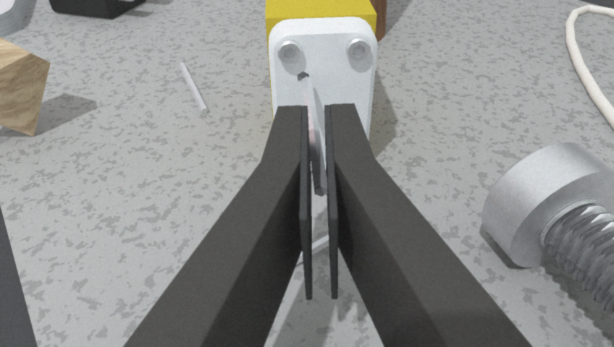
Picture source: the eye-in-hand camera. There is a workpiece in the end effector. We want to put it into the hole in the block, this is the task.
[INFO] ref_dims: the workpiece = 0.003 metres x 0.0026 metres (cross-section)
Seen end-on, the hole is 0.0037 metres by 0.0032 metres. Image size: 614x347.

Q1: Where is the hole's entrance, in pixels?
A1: x=303, y=77
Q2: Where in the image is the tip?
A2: x=306, y=81
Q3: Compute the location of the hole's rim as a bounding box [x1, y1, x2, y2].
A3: [297, 71, 309, 83]
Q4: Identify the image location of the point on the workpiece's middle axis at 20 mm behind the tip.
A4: x=312, y=121
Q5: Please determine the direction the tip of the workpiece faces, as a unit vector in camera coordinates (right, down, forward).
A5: [-0.06, -0.63, 0.77]
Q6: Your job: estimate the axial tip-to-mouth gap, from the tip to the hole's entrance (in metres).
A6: 0.002
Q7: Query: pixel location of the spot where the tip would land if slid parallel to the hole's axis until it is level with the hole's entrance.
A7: x=306, y=78
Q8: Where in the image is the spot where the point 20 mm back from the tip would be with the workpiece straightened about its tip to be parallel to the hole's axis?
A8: x=312, y=121
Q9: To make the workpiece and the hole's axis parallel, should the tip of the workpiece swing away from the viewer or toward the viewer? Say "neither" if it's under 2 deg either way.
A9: neither
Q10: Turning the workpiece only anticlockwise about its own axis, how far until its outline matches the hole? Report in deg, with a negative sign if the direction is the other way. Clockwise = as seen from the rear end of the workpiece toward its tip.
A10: -2
